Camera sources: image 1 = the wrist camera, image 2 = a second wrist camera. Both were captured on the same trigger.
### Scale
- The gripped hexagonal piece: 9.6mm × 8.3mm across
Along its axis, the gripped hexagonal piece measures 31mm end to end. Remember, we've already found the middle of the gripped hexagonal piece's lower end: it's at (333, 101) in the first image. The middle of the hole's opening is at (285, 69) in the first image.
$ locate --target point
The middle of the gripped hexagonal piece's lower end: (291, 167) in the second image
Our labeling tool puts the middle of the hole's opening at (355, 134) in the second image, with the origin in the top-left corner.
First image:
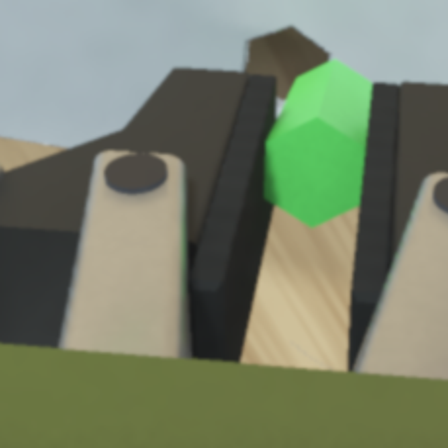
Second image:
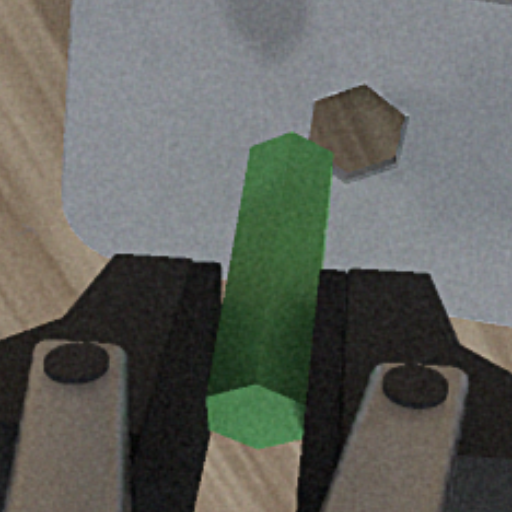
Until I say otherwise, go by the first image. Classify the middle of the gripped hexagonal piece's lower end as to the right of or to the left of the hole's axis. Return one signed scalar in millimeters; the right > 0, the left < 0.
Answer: 6
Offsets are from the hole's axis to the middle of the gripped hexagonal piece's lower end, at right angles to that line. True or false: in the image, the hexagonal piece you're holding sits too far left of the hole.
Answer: False
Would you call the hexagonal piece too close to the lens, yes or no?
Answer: Yes
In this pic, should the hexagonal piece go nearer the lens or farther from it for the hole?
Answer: Farther
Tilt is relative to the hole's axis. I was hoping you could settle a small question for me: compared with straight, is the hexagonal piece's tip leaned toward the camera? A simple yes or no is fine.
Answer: No
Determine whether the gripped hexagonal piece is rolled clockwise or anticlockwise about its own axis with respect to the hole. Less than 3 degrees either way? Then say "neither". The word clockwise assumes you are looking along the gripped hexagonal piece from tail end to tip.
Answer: Anticlockwise
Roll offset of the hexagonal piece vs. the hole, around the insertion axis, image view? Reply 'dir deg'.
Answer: ccw 6.7
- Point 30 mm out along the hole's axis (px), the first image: (247, 222)
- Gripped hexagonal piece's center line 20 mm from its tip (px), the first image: (322, 143)
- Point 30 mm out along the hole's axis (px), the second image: (347, 271)
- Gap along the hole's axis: 8 mm
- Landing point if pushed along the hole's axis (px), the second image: (296, 137)
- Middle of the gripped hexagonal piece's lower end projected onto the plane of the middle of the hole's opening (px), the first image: (338, 67)
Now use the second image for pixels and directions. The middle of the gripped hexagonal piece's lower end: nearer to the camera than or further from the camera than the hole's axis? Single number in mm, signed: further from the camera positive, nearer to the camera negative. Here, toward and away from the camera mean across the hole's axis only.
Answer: 1
